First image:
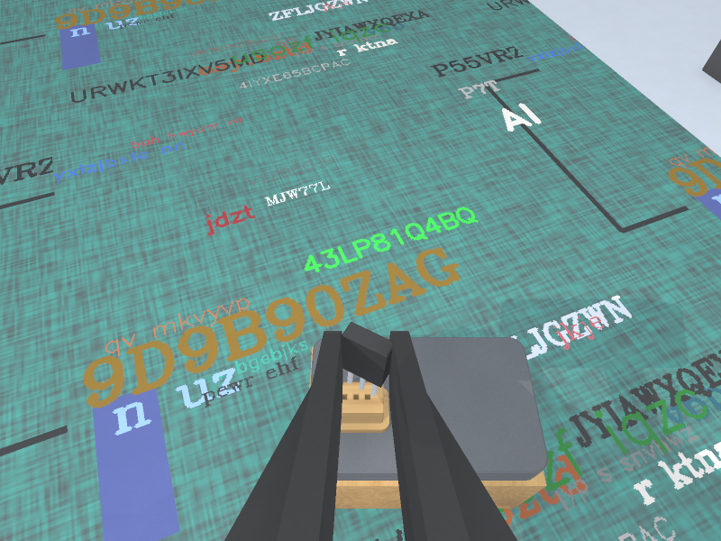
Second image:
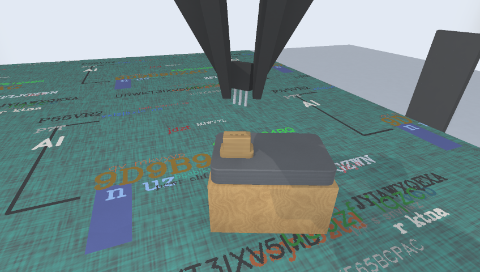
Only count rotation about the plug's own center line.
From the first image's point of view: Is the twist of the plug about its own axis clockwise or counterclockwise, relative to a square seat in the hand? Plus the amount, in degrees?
Clockwise, 28 deg
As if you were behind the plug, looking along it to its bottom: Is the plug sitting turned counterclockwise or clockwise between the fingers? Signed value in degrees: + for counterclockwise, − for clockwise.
-28
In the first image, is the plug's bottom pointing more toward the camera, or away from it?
Away
